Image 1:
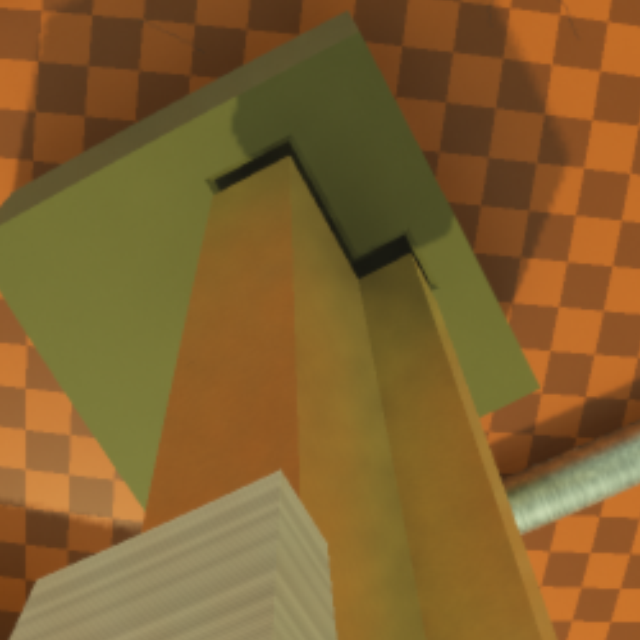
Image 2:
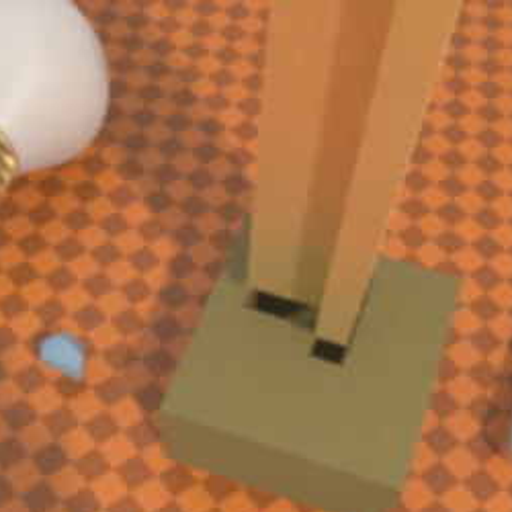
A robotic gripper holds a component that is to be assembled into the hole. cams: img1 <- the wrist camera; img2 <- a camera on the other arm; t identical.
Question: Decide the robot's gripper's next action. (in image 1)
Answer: It's lined up and straight, so guide it straight in.
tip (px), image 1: (300, 260)
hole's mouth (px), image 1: (298, 247)
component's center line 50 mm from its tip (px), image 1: (307, 399)
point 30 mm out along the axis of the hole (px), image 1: (302, 314)
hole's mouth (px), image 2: (303, 302)
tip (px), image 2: (307, 286)
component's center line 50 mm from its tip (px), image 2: (337, 139)
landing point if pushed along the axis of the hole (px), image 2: (304, 302)
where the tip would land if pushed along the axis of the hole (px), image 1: (299, 247)
